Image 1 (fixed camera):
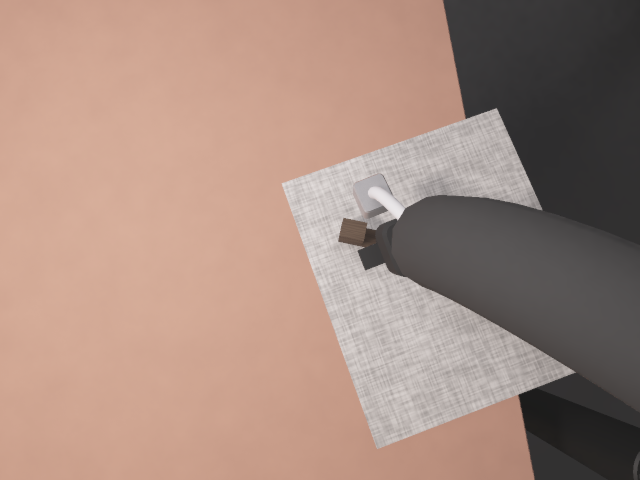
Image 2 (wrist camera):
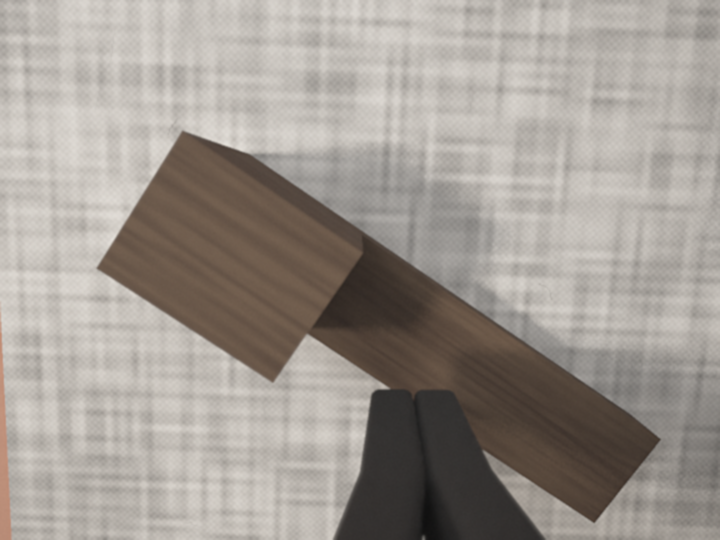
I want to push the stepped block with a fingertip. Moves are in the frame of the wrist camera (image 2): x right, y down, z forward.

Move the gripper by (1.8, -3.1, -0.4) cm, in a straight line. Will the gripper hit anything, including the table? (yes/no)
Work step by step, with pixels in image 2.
Path of the gripper's tip: (411, 427) to (514, 255)
Height above the table: 4.2 cm to 4.2 cm
Nothing is in the way.
Answer: no

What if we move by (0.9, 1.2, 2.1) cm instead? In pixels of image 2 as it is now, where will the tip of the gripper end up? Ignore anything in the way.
(445, 452)

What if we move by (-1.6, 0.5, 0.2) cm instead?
(326, 449)

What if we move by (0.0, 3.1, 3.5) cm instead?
(398, 513)

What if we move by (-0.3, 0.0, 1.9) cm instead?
(389, 403)
